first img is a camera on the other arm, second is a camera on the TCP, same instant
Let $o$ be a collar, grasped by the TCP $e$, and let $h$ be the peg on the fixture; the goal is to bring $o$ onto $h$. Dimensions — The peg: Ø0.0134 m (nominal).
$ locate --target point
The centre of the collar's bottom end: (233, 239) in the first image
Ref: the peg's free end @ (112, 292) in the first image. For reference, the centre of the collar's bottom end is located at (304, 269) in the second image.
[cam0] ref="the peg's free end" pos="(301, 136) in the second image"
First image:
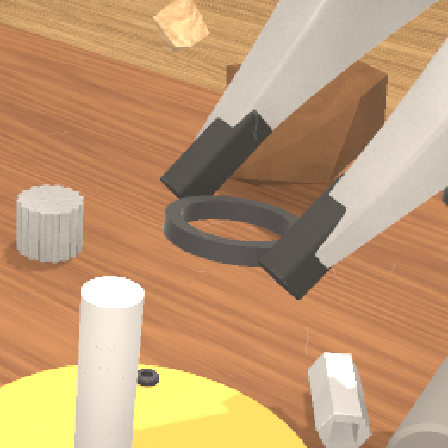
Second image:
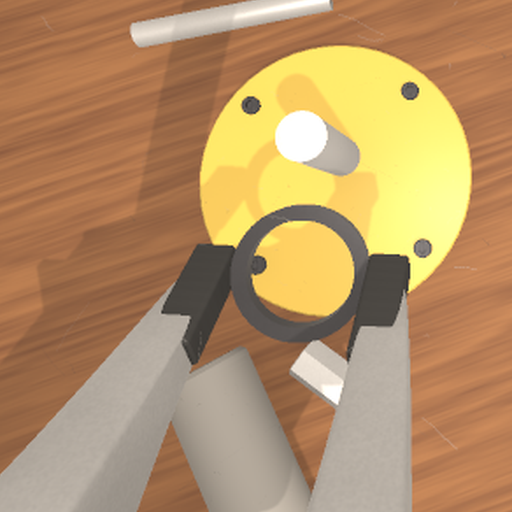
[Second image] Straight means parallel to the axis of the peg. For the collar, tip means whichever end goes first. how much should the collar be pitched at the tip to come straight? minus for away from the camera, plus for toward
+4°
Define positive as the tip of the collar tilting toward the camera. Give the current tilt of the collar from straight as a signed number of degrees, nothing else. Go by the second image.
-4
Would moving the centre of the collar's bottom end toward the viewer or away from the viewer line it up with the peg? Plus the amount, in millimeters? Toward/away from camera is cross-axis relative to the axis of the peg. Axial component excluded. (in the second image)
Away, 7 mm
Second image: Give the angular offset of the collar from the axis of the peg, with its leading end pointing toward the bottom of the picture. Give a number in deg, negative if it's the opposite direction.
-6
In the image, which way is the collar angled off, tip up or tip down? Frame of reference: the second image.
Tip up
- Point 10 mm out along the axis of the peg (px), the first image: (115, 250)
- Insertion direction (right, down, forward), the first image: [-0.03, 0.84, 0.54]
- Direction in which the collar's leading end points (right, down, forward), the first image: [-0.09, 0.90, 0.44]
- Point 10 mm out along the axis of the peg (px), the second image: (289, 130)
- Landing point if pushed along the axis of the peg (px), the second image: (308, 268)
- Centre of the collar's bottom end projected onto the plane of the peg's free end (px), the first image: (231, 252)
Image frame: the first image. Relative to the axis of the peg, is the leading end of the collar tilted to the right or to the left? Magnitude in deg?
Left, 3°
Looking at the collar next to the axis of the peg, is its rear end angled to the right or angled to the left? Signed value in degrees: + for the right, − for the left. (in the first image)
3
